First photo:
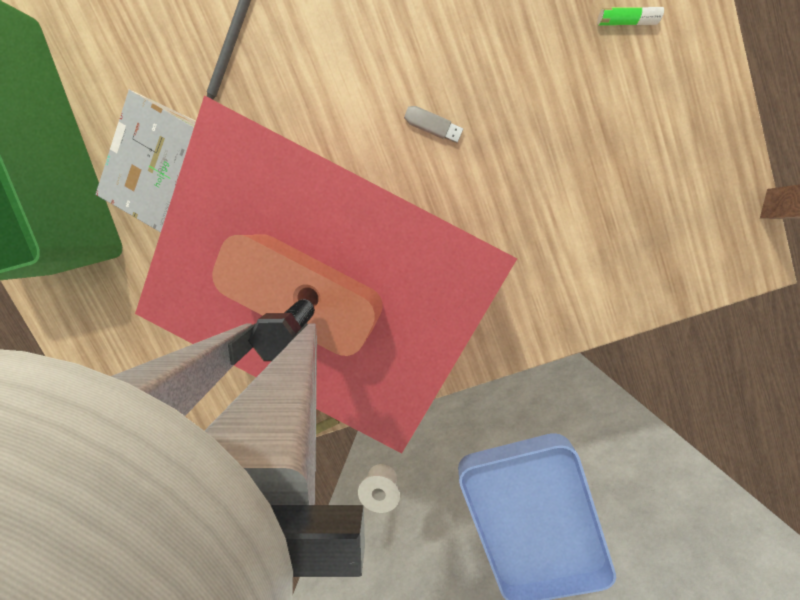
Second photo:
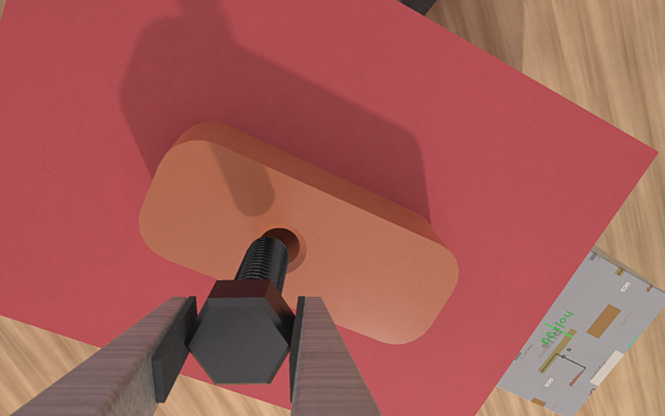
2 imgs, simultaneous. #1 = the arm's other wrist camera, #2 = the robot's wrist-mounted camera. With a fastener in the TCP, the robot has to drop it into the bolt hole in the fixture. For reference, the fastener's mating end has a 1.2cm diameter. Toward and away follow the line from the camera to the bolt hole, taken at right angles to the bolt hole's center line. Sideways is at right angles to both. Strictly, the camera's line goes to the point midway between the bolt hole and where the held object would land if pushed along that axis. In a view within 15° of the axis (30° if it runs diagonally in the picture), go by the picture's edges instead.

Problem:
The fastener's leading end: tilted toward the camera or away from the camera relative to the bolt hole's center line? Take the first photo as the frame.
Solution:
away
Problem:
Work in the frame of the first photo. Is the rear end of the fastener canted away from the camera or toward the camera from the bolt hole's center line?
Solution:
toward
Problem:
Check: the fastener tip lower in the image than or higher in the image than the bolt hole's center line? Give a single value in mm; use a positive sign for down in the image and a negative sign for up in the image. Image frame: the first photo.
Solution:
5
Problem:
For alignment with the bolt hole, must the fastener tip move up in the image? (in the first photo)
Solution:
yes
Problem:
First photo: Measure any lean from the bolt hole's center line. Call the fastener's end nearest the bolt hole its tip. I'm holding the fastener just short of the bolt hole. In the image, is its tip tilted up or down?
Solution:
Up
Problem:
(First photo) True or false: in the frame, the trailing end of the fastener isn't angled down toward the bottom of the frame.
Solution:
False
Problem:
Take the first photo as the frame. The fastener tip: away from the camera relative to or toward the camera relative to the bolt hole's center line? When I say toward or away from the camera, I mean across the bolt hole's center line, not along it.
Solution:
toward
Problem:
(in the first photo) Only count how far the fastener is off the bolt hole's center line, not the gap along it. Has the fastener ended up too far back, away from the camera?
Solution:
No
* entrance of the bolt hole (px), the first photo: [306, 298]
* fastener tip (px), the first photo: [304, 309]
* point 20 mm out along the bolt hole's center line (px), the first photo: [291, 306]
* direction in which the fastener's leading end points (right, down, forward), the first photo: [0.00, -0.26, 0.97]
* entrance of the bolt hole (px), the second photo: [278, 249]
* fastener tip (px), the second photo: [268, 255]
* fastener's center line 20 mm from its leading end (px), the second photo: [257, 286]
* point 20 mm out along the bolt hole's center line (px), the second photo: [279, 281]
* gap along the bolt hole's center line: 11 mm
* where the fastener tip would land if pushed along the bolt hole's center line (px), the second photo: [268, 239]
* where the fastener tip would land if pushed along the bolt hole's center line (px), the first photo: [311, 304]
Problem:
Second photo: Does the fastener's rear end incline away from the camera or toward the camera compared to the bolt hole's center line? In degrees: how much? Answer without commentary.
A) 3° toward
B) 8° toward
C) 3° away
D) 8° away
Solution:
A
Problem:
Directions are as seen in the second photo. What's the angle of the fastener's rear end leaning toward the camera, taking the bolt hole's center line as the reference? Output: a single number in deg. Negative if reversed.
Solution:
3
